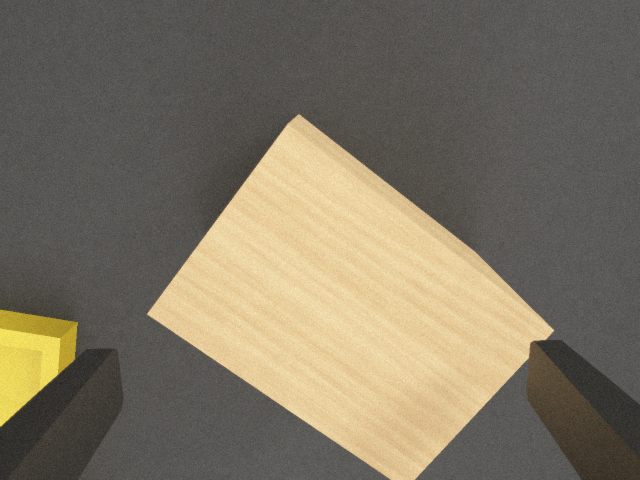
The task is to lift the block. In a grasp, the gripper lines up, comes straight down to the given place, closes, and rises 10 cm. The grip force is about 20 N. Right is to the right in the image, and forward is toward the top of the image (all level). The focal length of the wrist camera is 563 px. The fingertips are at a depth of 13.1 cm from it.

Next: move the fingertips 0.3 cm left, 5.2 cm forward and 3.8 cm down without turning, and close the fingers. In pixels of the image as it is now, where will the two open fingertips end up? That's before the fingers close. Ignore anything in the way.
(139, 139) and (483, 132)

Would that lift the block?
No
